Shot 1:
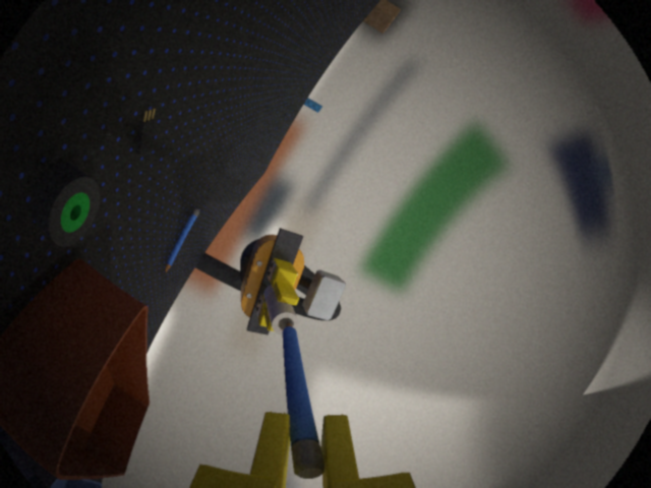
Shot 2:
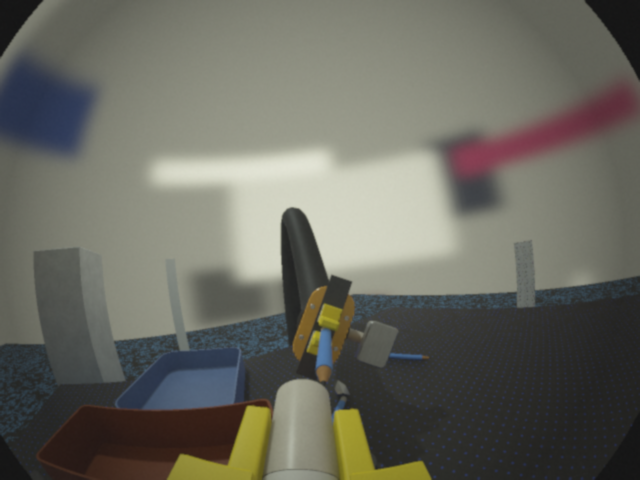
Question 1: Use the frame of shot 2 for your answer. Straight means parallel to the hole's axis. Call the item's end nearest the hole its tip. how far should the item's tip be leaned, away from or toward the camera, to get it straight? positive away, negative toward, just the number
+12°
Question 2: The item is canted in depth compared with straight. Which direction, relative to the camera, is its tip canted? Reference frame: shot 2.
Toward the camera
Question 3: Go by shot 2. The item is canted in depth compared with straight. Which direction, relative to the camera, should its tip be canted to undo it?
Away from the camera
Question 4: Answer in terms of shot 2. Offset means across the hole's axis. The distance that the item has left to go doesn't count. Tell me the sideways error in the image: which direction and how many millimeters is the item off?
Right, 8.0 mm
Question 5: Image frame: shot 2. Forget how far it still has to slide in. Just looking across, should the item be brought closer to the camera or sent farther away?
closer
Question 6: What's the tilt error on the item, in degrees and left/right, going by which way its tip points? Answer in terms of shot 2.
5° left
